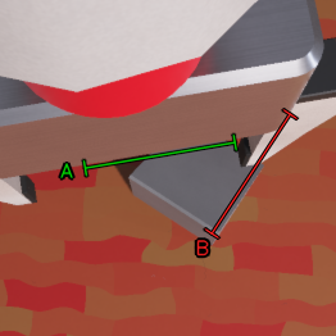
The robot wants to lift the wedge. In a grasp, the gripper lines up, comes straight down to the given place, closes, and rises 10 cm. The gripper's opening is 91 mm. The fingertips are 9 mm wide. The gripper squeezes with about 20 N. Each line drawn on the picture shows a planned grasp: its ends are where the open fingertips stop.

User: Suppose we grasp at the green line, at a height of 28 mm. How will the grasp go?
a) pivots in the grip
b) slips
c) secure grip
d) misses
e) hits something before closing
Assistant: b
